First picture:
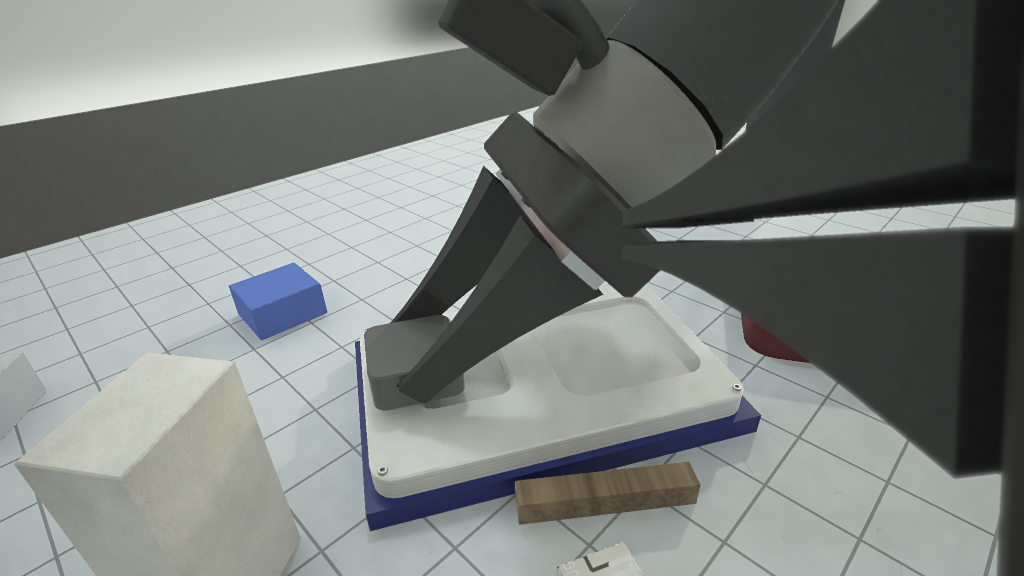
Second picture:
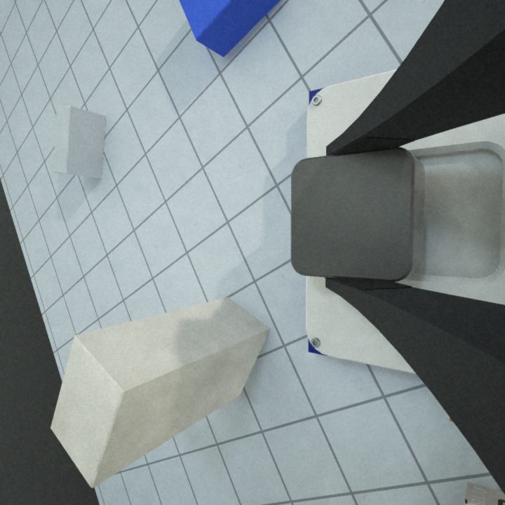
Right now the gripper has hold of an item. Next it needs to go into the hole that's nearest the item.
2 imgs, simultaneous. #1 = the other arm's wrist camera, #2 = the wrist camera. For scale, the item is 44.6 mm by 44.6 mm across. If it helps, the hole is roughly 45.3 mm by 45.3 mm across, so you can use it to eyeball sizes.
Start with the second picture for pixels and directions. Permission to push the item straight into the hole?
No. Move the item 23 mm to the right and 1 mm toward the top of the picture. Then guide it straight in.
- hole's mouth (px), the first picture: (460, 370)
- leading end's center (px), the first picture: (416, 375)
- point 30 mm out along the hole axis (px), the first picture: (455, 323)
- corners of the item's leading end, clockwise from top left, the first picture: (371, 359), (449, 344), (465, 393), (376, 412)
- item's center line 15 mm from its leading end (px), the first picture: (412, 352)
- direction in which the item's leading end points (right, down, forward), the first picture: [0.03, 0.86, 0.51]
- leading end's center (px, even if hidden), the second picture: (363, 218)
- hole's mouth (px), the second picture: (427, 215)
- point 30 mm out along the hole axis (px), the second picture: (410, 212)
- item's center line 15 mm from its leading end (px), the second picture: (350, 216)
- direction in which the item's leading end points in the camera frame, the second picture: [0.57, -0.04, 0.82]
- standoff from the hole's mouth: 3 mm
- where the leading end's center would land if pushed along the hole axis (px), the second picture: (365, 218)
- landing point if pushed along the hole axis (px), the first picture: (416, 379)
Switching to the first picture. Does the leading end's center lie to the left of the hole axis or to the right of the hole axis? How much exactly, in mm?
23 mm left
